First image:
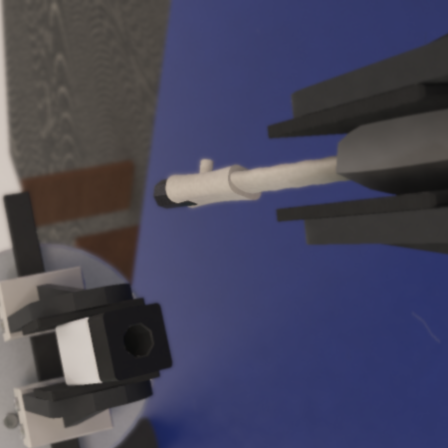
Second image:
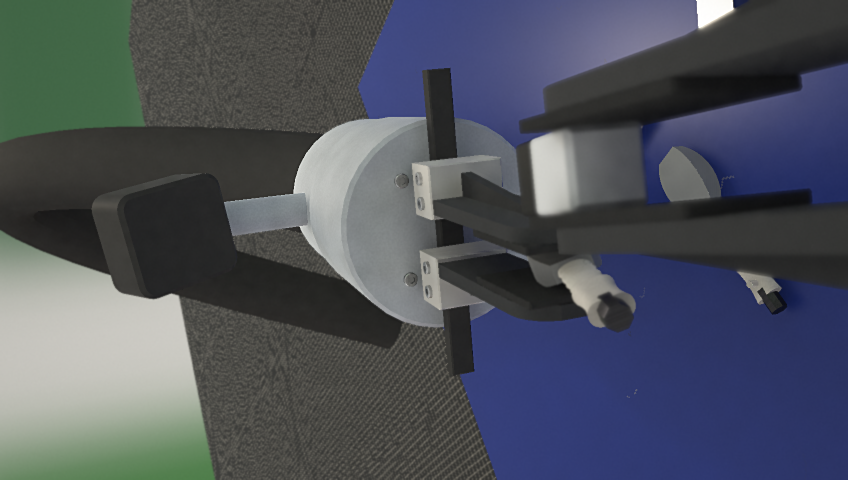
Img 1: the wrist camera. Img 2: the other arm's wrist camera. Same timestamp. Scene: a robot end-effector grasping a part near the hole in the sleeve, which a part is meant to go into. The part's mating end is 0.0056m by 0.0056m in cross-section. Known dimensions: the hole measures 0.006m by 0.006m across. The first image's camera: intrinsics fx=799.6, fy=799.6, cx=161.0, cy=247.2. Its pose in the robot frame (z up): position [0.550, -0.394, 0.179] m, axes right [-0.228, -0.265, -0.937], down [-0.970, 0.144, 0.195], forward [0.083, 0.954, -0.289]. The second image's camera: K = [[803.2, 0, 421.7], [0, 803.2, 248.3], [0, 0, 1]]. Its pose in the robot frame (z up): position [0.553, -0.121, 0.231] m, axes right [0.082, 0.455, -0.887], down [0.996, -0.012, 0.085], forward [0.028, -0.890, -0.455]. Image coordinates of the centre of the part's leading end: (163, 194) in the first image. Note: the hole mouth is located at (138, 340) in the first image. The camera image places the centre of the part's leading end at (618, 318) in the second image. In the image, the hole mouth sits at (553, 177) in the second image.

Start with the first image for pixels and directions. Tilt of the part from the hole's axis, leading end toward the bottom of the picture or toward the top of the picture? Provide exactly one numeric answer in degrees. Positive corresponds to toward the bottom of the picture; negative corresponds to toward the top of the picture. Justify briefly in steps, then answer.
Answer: Leading end at (163, 194)
50 mm back along its center line: (382, 162)
If it were straight, that would be at (331, 112)
The difference has a component of 60.9 px toward the bottom of the picture
At about 6.45 px/mm, that's 60.9 / 6.45 = 9.4 mm
Its rear end leans asin(9.4 / 50) = 11° that way, so its leading end points toward the top of the picture
=> -11
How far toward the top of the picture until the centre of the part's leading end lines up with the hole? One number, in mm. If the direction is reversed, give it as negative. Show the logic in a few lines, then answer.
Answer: Leading end at (163, 194), hole at (138, 340)
Gap along the axis ≈ 2.3 mm
Pushed straight in, it lands at (157, 197)
Its miss has a component of 129.2 px toward the top of the picture
Scale that way ≈ 4.99 px/mm
Offset = 129.2 / 4.99 = 25.9 mm
=> -25.9
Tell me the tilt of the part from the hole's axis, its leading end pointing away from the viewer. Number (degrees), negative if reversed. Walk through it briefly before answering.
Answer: If it were straight, the part would be seen about 34° from end-on
It's seen about 45° from end-on
Its rear end leans 45 - 34 = 11° away from the viewer, so its leading end points toward the viewer
=> -11
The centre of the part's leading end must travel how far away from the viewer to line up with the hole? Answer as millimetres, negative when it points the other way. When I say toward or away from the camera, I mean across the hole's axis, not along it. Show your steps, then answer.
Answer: The first image: leading end at (163, 194), hole at (138, 340)
The second image: leading end at (618, 318), hole at (553, 177)
Let g be the gap along the axis, d the offset away from the first image's camera, and s the offset downward in the first image
s ≈ -25.9 mm
In the first image it looks 10.4 mm out along the axis: 0.49 g + 0.86 d + 0.15 s = 10.4
In the second image it looks -6.9 mm out along the axis: 0.36 g - 0.9 d - 0.23 s = -6.9
Solving: g = 2.4 mm, d = 15.2 mm
=> -15.2
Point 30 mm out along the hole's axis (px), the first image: (227, 323)
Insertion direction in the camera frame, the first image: [-0.51, 0.19, 0.84]
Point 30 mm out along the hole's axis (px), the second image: (504, 187)
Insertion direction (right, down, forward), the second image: [0.20, 0.01, -0.98]
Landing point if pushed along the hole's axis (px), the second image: (624, 319)
